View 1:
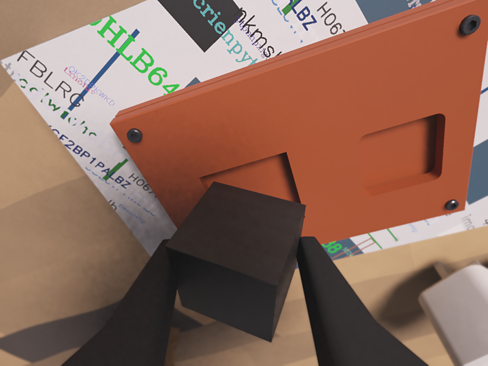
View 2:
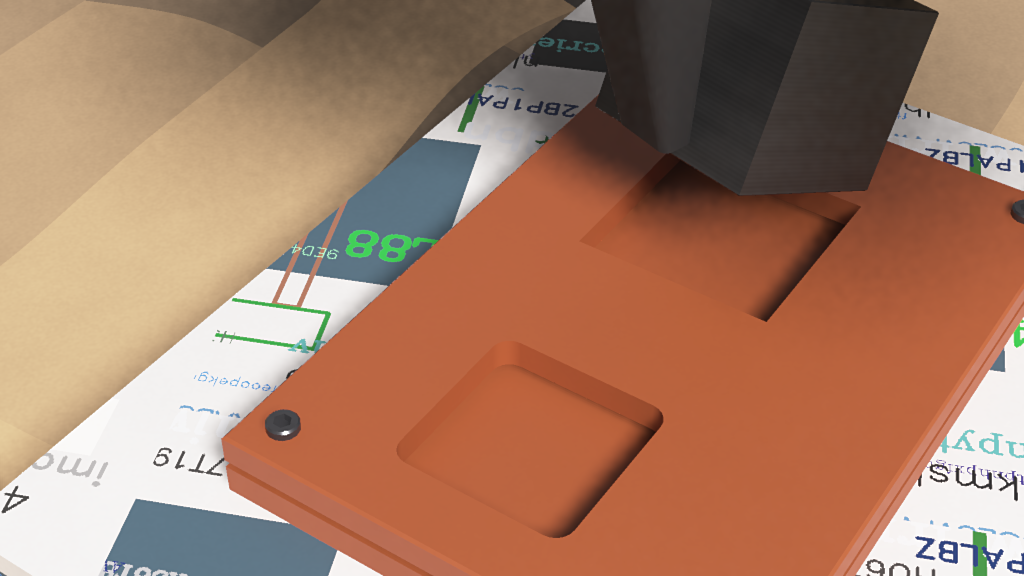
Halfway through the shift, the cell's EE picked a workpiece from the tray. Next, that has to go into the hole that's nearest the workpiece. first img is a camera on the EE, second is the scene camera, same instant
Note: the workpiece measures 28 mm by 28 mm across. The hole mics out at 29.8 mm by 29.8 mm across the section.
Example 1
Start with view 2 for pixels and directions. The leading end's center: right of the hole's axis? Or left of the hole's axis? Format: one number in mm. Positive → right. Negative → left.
0.1
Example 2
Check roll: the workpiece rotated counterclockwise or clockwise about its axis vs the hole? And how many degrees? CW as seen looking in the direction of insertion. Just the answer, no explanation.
18.2 deg clockwise
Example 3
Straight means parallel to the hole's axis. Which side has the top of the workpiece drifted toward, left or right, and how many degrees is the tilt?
Right, 13.0°
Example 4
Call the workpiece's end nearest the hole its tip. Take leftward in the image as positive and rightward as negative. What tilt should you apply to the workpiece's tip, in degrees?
-13.0°
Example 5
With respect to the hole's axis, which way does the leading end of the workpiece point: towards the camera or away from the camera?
Towards
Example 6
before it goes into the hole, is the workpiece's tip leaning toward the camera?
yes
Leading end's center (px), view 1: (257,225)
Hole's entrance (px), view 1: (255,198)
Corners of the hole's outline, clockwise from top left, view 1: (198,177), (286,151), (305,217), (229,237)
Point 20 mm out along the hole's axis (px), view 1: (259,241)
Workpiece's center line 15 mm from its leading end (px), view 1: (238,262)
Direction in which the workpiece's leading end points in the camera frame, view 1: [0.38, -0.60, 0.71]
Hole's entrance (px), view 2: (722,223)
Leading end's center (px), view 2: (731,149)
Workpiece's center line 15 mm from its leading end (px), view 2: (768,48)
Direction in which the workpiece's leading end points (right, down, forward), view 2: [-0.28, 0.88, 0.38]
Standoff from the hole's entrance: 13.3 mm
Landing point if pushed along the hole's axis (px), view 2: (722,223)
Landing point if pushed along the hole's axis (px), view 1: (254,198)
